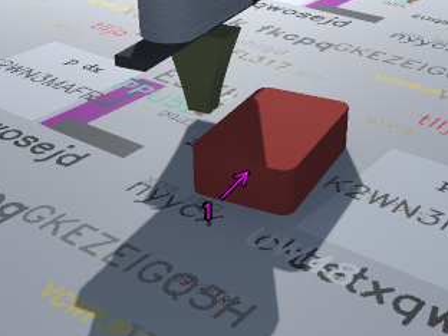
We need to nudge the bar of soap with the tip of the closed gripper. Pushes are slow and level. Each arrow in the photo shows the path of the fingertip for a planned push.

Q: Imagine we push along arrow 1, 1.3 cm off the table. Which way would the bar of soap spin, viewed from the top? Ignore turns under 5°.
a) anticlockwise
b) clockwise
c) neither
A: c
